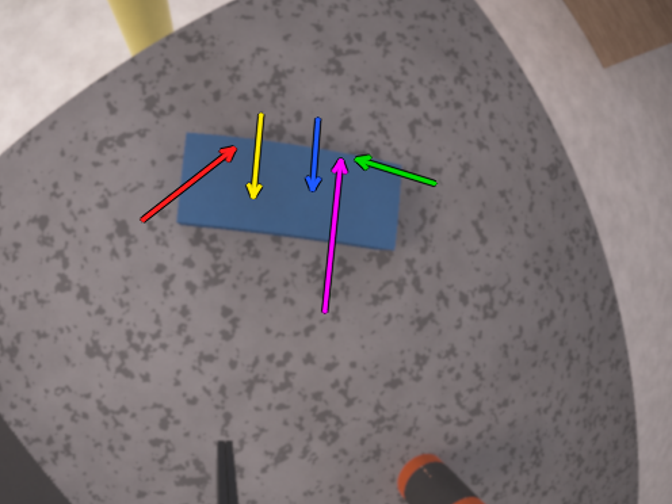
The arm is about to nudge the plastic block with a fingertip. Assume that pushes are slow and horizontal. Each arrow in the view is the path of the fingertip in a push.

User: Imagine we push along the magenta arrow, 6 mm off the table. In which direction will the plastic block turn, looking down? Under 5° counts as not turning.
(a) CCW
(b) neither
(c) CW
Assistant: a

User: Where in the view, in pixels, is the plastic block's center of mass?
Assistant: (290, 192)

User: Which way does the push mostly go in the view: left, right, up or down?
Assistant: up

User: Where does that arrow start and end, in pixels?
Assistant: From (324, 311) to (340, 160)
